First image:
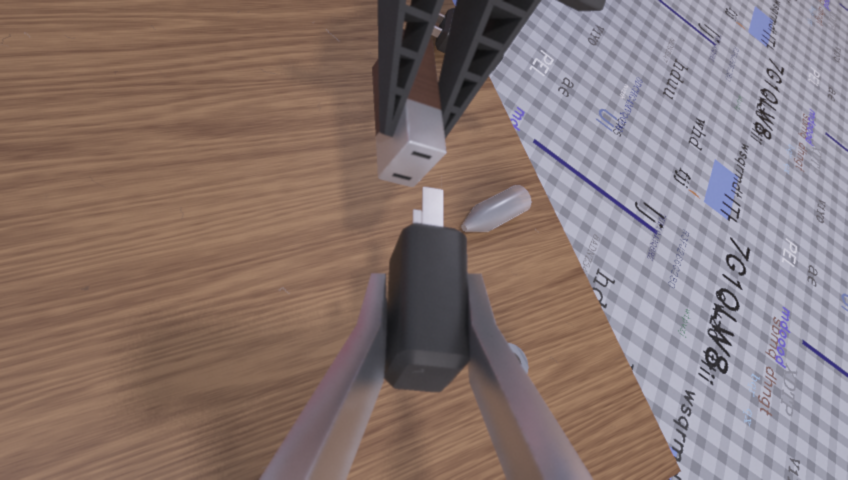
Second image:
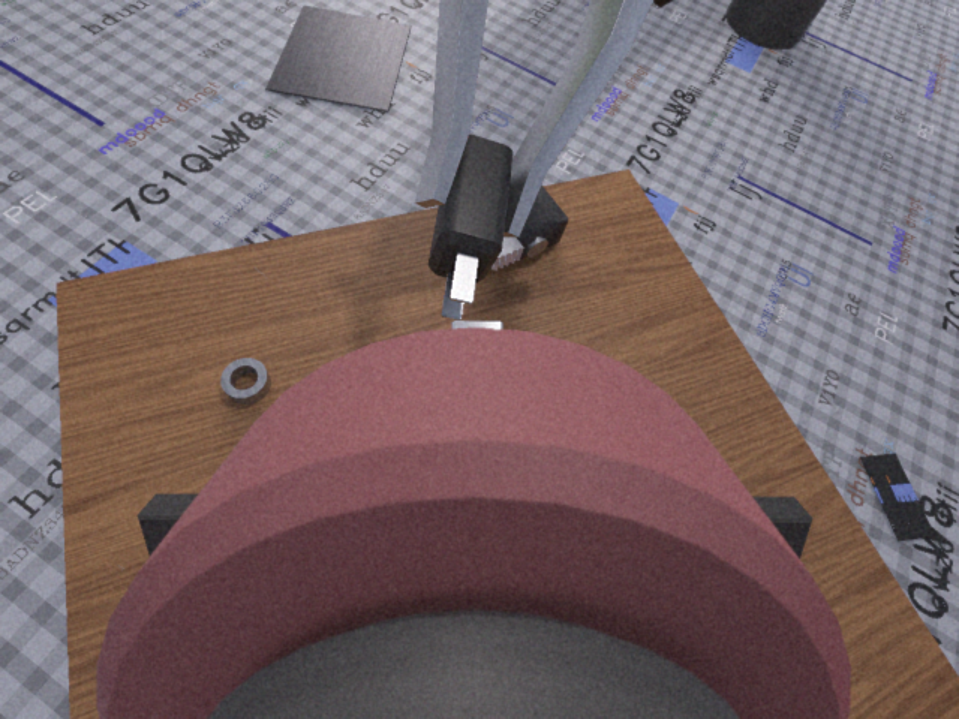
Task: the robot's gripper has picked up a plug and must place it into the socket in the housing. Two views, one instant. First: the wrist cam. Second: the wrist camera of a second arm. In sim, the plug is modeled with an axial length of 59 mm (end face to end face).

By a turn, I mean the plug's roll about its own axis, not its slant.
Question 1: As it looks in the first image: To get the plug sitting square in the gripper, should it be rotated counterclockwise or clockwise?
counterclockwise
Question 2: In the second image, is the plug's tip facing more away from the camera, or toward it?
toward
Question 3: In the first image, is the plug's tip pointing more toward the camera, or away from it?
away
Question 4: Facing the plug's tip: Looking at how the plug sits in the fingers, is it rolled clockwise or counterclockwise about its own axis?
counterclockwise
